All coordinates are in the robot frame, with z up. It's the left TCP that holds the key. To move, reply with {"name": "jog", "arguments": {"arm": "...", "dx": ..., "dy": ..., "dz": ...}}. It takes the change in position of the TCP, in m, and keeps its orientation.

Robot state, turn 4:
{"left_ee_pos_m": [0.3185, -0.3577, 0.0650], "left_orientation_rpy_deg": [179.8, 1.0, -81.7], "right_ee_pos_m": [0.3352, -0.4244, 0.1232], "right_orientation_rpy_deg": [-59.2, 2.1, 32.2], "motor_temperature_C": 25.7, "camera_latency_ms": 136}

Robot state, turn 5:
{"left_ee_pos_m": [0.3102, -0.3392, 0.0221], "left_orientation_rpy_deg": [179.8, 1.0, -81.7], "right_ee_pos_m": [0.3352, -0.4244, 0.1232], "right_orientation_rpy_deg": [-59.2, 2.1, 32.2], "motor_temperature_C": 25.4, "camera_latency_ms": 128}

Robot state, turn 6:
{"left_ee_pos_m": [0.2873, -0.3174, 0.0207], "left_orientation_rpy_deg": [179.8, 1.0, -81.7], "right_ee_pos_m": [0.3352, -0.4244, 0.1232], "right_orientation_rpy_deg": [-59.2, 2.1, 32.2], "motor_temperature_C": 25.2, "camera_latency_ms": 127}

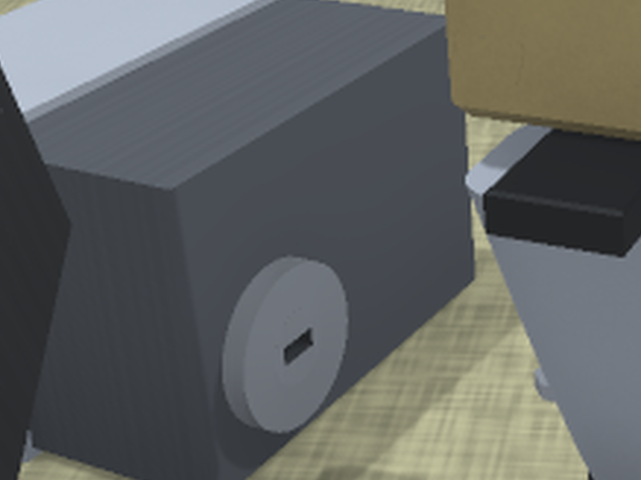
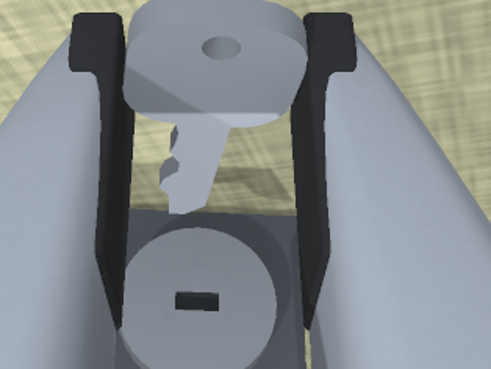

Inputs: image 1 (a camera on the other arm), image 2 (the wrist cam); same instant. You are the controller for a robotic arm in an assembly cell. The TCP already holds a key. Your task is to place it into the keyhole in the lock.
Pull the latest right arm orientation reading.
[-59.2, 2.1, 32.2]
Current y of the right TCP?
-0.4244
